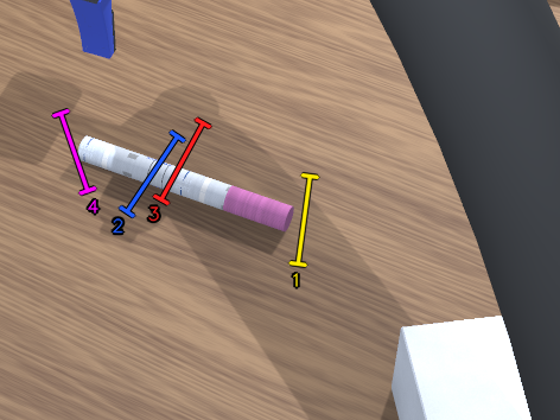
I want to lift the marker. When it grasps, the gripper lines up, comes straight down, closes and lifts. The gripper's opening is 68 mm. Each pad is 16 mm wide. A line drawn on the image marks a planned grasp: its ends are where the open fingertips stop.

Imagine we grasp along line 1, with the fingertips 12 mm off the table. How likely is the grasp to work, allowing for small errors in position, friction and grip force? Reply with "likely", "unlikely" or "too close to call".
unlikely
